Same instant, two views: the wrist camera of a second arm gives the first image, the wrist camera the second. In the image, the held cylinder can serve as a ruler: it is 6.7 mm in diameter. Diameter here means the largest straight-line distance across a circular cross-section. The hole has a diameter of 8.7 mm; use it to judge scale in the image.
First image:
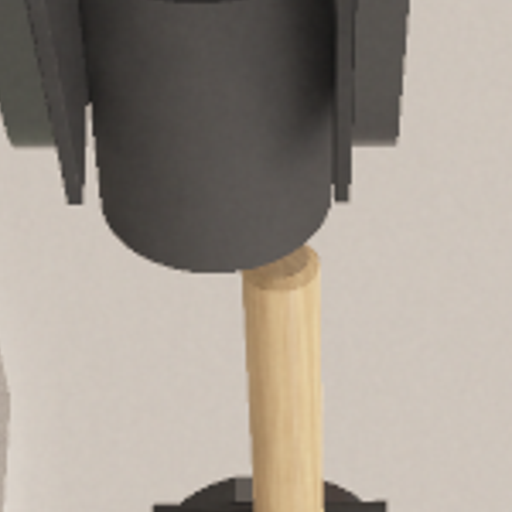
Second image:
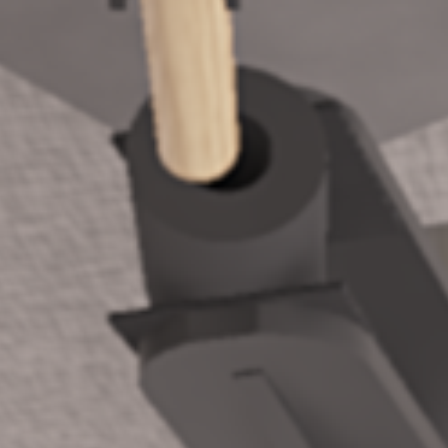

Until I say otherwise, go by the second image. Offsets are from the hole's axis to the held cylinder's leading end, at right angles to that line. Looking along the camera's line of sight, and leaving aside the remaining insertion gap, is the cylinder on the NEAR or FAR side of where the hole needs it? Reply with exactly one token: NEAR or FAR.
NEAR
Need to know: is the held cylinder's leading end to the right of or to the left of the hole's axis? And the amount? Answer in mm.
left, 2.5 mm
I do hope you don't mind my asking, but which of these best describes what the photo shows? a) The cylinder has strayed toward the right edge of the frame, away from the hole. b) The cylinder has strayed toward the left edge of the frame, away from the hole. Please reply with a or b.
b
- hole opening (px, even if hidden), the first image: [216, 192]
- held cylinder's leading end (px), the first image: [280, 257]
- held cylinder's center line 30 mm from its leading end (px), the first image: [287, 483]
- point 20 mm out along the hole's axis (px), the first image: [225, 362]
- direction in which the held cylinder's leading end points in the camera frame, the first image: [0.00, -0.64, -0.76]
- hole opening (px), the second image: [226, 151]
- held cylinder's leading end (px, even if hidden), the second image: [198, 149]
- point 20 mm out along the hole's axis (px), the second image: [219, 35]
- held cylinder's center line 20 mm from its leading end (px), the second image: [187, 28]
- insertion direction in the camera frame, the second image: [-0.03, 0.40, 0.92]
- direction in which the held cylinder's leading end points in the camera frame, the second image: [-0.03, 0.39, 0.92]
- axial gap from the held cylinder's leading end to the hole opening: 9.4 mm
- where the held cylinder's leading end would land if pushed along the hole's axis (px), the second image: [202, 200]
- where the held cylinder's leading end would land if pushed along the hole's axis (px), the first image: [278, 173]
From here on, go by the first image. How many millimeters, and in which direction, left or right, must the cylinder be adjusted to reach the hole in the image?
5.1 mm, left
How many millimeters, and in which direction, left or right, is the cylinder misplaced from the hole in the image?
5.1 mm, right
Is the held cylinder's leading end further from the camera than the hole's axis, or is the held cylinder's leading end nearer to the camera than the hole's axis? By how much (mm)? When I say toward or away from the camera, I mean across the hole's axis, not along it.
further, 2.0 mm
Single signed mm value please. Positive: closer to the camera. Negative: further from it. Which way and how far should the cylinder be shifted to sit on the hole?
2.0
